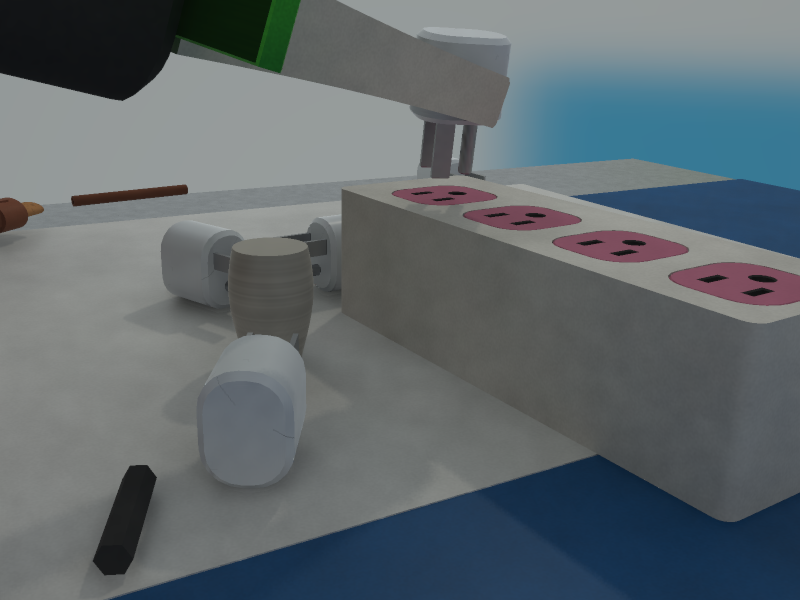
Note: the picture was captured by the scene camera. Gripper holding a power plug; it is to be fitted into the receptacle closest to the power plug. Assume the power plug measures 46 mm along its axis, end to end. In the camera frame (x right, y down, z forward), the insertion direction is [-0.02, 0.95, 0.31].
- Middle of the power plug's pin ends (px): (448, 172)
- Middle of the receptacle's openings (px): (444, 194)
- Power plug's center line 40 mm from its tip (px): (462, 53)
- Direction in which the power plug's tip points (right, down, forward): [-0.09, 0.91, 0.41]
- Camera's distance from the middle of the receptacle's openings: 31.5 cm
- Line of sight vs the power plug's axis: 74°
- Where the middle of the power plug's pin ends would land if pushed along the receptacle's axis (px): (447, 201)
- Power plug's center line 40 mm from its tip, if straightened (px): (452, 51)
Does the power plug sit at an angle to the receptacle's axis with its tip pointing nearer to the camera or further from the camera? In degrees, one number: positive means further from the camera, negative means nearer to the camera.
6
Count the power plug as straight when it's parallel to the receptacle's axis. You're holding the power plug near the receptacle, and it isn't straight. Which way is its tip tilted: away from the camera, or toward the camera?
away
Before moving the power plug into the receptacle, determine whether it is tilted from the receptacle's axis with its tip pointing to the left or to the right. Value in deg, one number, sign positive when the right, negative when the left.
-4
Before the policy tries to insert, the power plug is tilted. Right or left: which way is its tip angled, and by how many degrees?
Left, 4 degrees
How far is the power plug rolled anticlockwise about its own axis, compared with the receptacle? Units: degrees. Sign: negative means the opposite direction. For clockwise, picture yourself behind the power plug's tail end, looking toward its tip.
-18
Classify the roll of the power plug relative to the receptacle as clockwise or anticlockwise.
Clockwise
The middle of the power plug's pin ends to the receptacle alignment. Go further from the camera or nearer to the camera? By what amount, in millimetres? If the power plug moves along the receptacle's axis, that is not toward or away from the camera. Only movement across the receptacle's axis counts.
Further, 11.0 mm
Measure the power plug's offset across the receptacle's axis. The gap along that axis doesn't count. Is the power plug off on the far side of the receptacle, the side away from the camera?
No
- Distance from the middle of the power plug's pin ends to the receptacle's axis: 11.1 mm
